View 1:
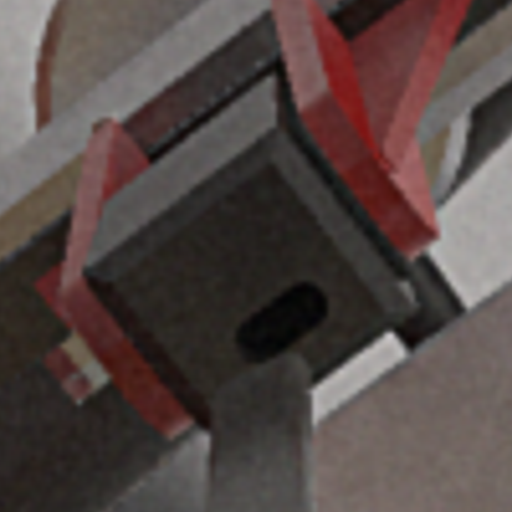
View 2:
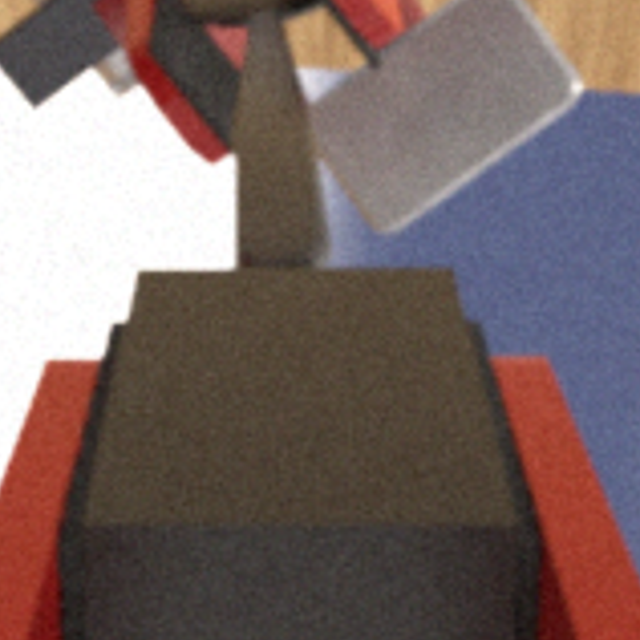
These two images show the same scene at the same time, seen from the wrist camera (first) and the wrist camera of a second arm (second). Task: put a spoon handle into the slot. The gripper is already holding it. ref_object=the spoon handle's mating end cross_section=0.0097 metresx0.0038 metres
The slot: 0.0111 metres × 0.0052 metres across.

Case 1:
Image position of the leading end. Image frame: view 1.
[261, 377]
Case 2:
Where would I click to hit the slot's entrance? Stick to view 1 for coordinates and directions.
[281, 323]
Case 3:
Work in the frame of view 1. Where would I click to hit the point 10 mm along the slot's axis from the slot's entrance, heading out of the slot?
[282, 343]
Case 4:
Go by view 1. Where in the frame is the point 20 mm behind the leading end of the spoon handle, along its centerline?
[260, 433]
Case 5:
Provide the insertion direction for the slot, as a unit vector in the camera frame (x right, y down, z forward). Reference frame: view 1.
[0.00, -0.25, 0.97]
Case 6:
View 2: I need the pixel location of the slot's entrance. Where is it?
[304, 350]
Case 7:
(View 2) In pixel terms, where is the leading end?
[283, 270]
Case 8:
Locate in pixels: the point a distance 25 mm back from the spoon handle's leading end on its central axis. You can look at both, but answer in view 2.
[277, 192]
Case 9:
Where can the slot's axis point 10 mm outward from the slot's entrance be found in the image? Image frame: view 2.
[303, 310]
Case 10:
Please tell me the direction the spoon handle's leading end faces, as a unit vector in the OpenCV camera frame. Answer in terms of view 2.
[0.02, 0.32, -0.95]
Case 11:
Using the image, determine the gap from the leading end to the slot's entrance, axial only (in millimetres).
25
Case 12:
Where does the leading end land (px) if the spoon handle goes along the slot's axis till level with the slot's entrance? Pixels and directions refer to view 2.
[284, 363]
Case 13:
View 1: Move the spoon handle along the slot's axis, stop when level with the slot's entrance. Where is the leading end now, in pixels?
[261, 324]
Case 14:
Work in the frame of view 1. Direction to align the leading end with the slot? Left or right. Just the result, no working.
Right
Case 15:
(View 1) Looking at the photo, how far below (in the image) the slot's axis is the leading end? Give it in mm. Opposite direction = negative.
0
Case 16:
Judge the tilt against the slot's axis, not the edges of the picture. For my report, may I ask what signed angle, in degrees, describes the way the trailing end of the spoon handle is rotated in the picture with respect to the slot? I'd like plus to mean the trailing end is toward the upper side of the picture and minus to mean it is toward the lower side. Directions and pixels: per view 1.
-2°
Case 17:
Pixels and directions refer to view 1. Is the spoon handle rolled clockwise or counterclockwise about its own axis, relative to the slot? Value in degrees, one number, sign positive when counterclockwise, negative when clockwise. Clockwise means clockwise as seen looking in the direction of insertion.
-9
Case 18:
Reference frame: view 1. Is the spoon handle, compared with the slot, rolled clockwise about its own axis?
Yes
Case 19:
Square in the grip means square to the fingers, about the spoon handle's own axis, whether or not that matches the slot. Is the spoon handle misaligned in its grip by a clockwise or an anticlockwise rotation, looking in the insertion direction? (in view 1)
Anticlockwise
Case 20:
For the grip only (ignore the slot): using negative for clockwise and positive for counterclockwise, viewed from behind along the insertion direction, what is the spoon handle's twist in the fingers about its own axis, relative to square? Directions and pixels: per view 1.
28°
